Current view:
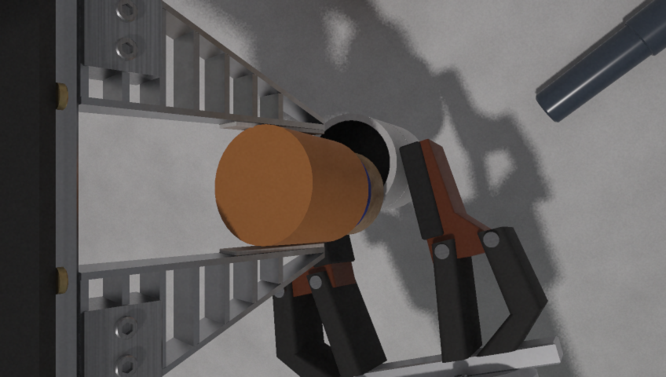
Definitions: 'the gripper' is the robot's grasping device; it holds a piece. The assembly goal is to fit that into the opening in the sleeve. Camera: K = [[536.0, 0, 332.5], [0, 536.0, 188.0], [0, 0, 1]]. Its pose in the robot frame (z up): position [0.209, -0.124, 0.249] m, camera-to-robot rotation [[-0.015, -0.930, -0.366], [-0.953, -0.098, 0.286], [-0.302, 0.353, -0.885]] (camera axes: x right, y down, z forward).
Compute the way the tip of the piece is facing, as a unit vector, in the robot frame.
[-0.38, -0.23, -0.90]
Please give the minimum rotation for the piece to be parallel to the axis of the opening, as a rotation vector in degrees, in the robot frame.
[5, -3, -1]
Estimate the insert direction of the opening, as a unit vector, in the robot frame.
[-0.34, -0.15, -0.93]
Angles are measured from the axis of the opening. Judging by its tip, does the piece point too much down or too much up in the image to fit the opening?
down
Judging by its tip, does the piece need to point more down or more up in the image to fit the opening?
up
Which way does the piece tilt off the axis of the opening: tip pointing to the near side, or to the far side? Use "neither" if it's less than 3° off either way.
Near side
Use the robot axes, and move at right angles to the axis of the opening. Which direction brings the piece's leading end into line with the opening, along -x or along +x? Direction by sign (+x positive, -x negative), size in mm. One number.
+9
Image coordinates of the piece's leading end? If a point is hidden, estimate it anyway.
(347, 193)
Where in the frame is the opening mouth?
(349, 163)
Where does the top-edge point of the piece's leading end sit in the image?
(350, 154)
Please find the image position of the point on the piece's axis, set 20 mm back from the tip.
(315, 190)
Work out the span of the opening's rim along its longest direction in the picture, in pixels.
86
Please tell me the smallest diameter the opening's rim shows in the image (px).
78
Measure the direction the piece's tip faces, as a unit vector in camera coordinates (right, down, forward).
[0.50, 0.05, 0.87]
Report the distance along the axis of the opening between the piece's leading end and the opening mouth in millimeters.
1 mm
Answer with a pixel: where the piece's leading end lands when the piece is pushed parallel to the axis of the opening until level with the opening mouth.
(349, 193)
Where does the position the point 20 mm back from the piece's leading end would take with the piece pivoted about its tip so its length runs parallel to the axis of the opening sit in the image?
(320, 194)
